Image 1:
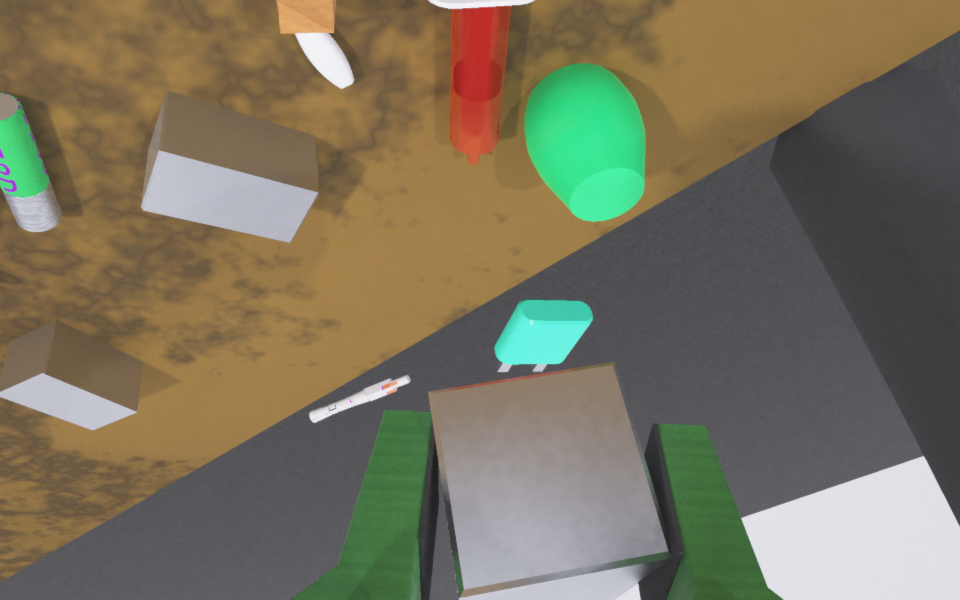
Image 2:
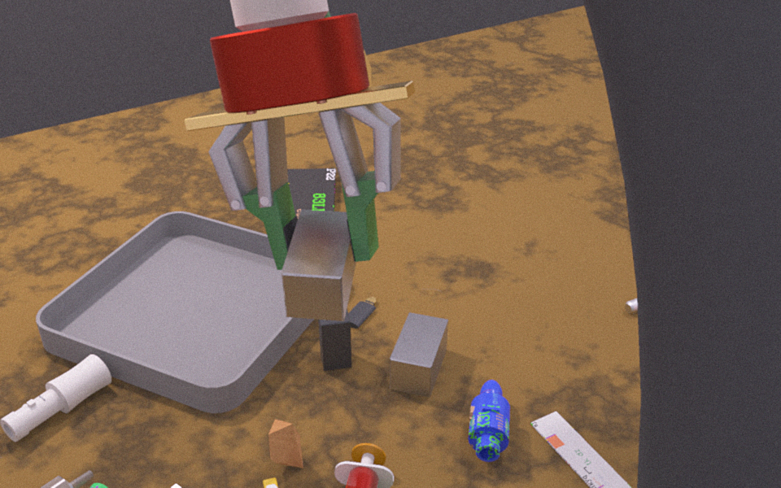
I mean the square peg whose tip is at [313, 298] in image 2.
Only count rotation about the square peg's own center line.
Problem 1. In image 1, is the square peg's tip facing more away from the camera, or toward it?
Away
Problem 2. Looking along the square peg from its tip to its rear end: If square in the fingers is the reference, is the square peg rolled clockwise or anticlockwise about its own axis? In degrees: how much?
13 deg clockwise
